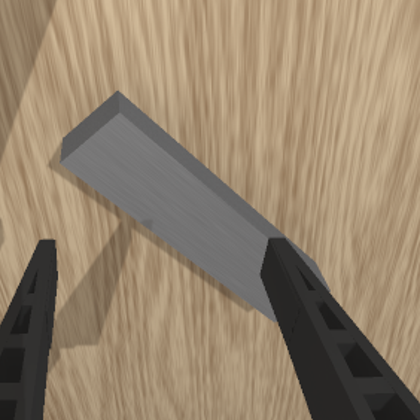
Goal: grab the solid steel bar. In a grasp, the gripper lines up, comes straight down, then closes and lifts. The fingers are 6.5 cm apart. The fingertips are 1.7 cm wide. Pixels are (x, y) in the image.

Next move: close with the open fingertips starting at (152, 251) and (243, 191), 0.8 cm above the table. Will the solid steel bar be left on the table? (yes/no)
no
